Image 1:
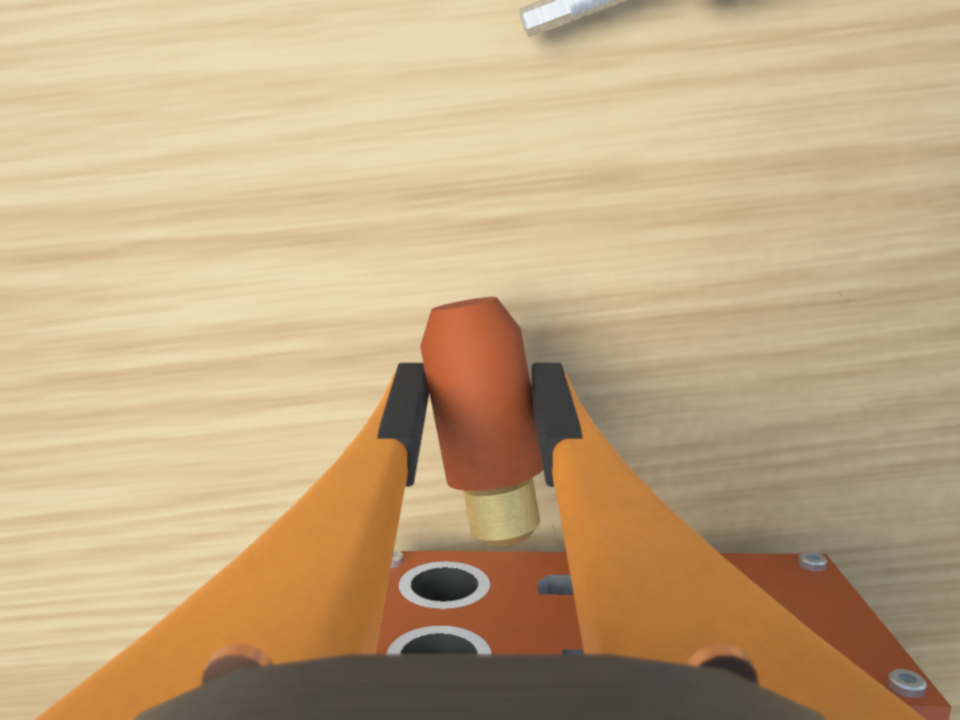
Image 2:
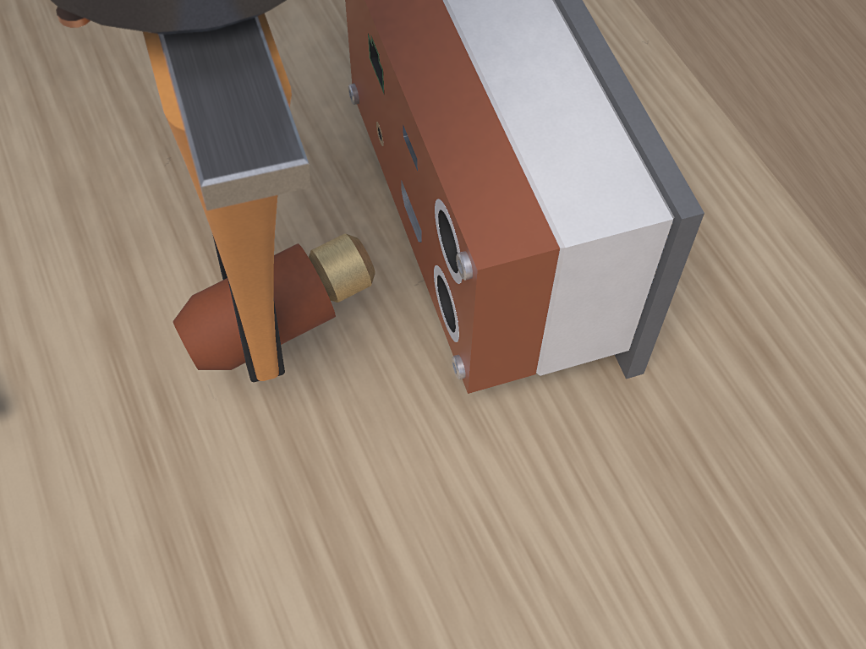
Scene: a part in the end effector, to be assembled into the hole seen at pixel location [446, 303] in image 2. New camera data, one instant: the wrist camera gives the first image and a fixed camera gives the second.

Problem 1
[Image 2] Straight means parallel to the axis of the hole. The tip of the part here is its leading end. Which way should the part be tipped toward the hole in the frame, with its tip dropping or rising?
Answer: dropping
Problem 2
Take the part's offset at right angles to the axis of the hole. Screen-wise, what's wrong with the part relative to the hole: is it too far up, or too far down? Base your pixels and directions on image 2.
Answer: It's too far up on the screen.
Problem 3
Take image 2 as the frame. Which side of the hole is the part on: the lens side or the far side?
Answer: the lens side
